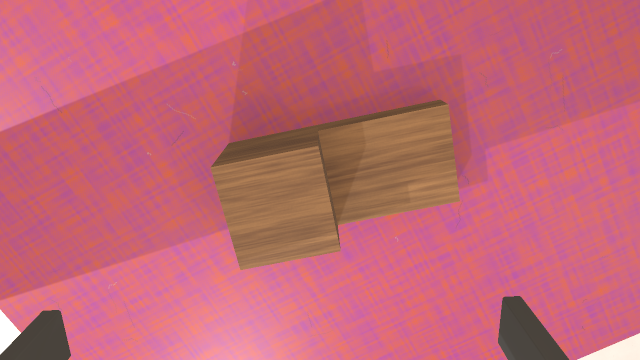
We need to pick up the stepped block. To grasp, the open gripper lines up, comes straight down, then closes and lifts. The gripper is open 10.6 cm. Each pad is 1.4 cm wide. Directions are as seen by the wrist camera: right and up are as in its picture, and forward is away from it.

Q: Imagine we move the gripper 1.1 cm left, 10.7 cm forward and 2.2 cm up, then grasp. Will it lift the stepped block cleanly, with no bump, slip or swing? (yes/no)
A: yes

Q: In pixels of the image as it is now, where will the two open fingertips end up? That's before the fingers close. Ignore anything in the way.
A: (165, 212) and (388, 205)

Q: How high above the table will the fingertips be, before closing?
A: 1.7 cm

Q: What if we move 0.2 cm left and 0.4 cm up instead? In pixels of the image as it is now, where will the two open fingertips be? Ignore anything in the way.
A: (56, 318) and (490, 305)

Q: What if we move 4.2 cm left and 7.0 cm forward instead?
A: (57, 275) and (325, 267)

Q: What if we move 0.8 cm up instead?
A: (66, 301) and (499, 288)

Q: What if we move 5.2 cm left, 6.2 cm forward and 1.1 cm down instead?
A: (19, 308) and (299, 299)
